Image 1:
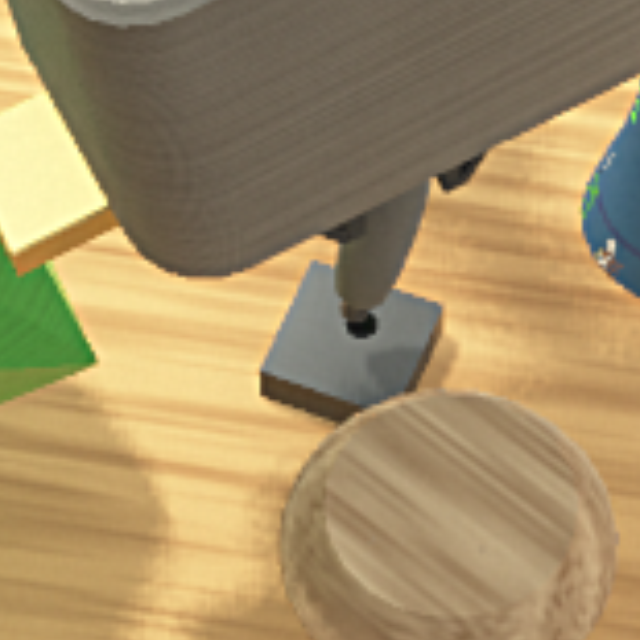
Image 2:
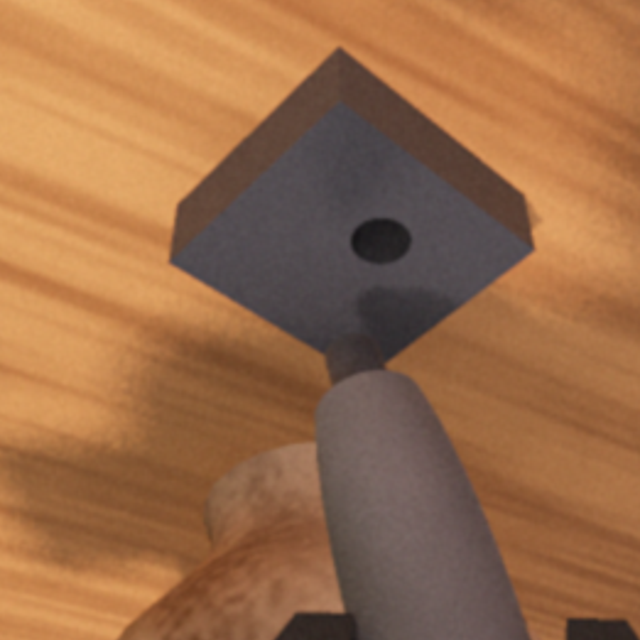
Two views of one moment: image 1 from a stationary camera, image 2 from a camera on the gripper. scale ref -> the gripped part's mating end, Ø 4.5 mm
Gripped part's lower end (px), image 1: x=353, y=311
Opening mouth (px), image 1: x=362, y=324
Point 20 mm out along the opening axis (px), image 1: x=363, y=252
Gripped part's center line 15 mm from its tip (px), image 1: x=372, y=250
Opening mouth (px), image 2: x=381, y=241
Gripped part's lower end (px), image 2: x=351, y=352
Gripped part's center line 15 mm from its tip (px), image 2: x=397, y=500
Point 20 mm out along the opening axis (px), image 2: x=391, y=425
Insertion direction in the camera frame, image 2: [-0.08, -0.72, 0.68]
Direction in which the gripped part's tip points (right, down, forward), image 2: [-0.27, -0.70, 0.67]
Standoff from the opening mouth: 9.8 mm
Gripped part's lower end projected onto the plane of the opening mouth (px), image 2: x=349, y=269
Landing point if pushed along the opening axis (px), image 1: x=353, y=345

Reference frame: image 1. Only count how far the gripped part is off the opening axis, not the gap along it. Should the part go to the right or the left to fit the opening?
It should go to the right.

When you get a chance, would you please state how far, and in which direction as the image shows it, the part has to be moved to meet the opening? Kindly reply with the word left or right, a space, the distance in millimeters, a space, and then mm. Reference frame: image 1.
right 1.3 mm

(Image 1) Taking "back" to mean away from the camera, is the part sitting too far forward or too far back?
too far forward

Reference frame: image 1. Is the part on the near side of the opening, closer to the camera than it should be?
Yes

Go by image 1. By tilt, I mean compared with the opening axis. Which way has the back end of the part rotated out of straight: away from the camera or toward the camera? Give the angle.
Away from the camera, 5°

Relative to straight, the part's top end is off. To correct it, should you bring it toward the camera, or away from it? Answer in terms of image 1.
toward

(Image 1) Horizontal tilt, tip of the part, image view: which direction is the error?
Left

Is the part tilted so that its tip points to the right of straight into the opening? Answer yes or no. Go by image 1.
no
